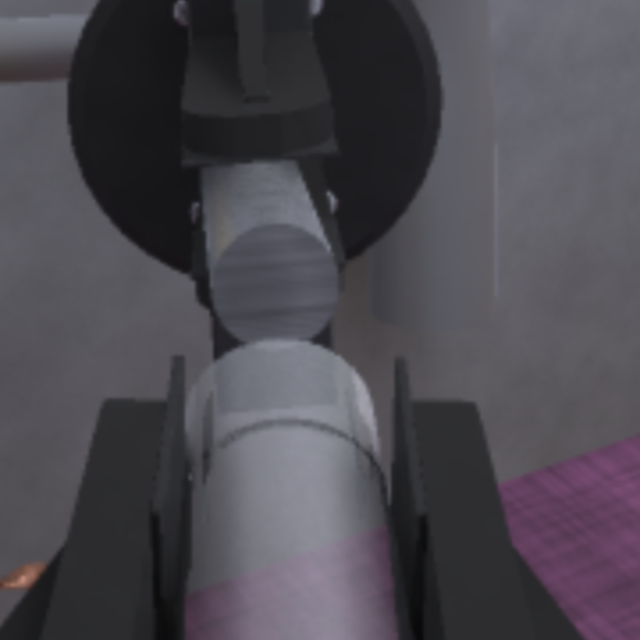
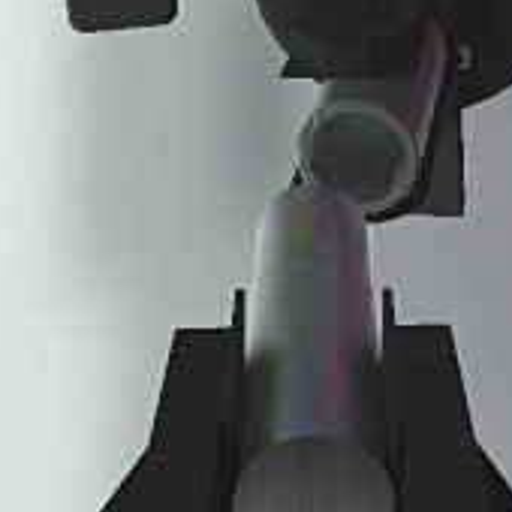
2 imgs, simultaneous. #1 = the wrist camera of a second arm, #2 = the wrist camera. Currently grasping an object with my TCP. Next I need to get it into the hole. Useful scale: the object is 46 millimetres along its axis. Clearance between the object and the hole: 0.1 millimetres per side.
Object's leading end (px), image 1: (275, 286)
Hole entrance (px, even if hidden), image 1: (278, 419)
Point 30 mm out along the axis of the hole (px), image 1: (266, 254)
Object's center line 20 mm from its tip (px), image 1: (262, 232)
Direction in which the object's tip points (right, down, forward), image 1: [0.08, 0.08, -0.99]
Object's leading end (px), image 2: (312, 234)
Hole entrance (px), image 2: (357, 158)
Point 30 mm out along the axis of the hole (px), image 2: (312, 281)
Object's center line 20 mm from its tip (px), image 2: (312, 326)
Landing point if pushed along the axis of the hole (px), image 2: (340, 161)
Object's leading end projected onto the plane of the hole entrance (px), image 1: (284, 397)
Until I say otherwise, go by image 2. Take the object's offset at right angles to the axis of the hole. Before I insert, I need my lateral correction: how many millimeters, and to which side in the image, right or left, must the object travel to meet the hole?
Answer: 2 mm, right
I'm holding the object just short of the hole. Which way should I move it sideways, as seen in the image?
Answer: Right.
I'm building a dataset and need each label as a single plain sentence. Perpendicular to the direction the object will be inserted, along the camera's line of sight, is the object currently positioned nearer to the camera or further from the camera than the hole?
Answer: It is positioned further from the camera.
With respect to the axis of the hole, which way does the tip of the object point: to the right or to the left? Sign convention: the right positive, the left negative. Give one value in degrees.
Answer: -10
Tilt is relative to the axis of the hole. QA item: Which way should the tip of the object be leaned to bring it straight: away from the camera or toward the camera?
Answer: The tip should be leaned 6° toward the camera.
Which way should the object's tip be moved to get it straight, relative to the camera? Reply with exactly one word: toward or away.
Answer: toward
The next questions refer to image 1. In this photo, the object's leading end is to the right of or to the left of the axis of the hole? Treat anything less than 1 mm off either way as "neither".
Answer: neither
